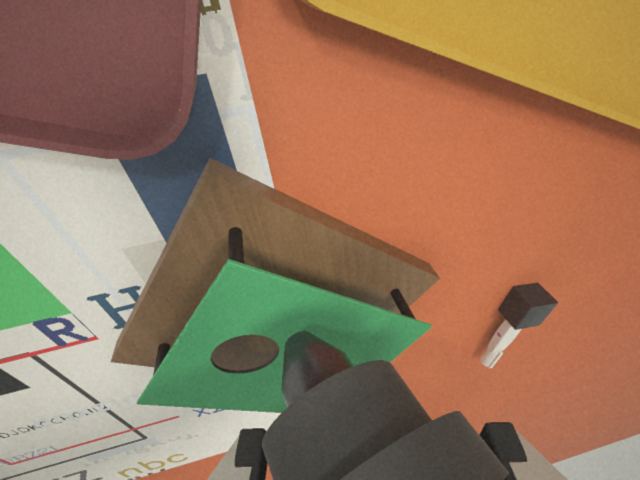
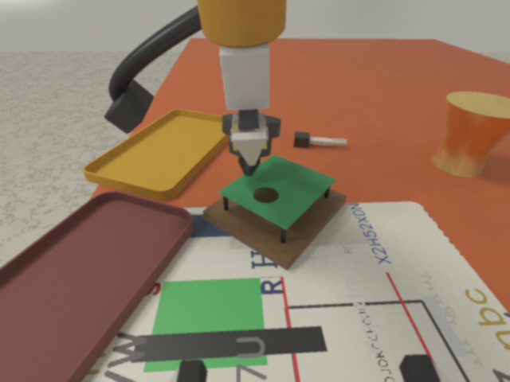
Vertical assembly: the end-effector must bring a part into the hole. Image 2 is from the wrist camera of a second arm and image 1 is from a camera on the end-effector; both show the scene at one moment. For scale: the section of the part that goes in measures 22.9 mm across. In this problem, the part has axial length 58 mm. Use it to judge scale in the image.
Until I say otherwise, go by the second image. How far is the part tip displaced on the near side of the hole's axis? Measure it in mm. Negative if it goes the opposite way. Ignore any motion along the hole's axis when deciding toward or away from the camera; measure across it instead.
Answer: -20.2
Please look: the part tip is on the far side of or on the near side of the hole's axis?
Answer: far side
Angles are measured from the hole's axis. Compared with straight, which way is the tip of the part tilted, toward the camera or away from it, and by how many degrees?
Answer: Toward the camera, 14.1°
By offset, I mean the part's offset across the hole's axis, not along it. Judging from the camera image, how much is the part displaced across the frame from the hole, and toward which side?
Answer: 18.2 mm toward the left
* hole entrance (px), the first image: [245, 355]
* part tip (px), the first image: [297, 340]
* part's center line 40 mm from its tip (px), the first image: [362, 465]
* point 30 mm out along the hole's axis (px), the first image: [250, 439]
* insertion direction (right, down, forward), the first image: [-0.23, -0.62, 0.75]
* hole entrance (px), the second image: [265, 195]
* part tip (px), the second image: [248, 174]
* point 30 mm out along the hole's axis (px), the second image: [267, 169]
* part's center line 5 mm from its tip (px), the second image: [248, 170]
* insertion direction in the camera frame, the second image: [-0.01, 0.79, 0.61]
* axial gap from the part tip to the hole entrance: 10.4 mm
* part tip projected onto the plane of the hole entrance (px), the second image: [248, 182]
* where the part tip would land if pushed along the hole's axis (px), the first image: [292, 315]
